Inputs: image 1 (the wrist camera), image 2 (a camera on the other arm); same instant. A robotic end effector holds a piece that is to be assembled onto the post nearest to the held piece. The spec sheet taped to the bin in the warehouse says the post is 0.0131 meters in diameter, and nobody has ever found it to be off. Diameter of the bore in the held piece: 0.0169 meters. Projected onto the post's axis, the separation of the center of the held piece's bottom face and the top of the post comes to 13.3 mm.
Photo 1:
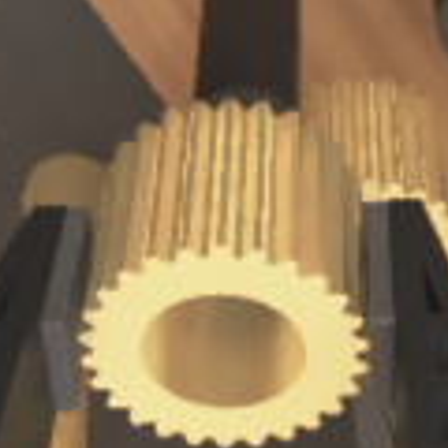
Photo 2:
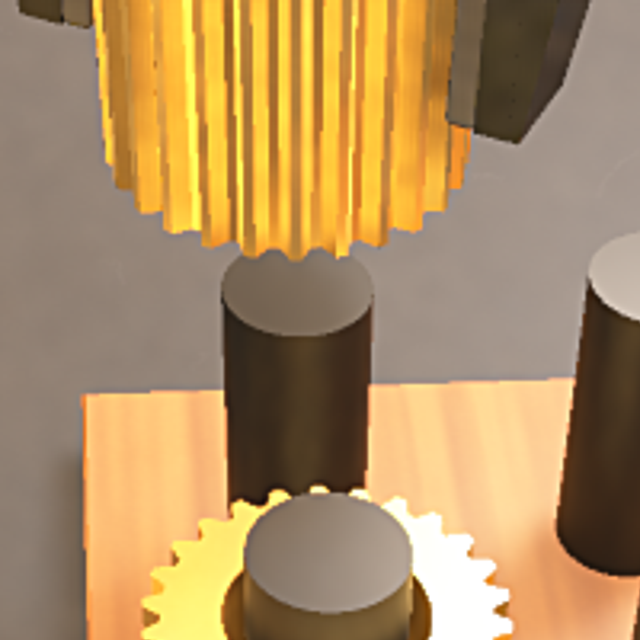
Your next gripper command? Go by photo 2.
It's lined up and straight, so slide it straight on.
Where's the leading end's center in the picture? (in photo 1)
[231, 202]
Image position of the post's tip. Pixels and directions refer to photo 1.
[244, 131]
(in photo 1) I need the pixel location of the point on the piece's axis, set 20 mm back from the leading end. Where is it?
[224, 330]
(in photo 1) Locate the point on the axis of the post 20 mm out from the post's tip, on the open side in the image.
[239, 245]
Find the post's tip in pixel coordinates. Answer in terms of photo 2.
[297, 287]
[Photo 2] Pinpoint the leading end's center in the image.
[288, 146]
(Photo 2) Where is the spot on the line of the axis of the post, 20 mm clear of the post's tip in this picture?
[298, 78]
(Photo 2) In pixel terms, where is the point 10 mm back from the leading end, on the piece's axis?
[287, 34]
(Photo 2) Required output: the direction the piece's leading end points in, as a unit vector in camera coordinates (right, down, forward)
[-0.06, 0.61, 0.79]
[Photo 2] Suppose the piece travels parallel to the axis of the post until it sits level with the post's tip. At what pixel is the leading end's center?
[288, 281]
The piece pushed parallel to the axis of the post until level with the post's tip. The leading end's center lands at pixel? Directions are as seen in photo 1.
[236, 129]
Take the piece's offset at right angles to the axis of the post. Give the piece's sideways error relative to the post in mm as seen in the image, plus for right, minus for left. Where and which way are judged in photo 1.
-1.1 mm
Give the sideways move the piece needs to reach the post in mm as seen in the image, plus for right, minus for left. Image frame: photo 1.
+1.1 mm
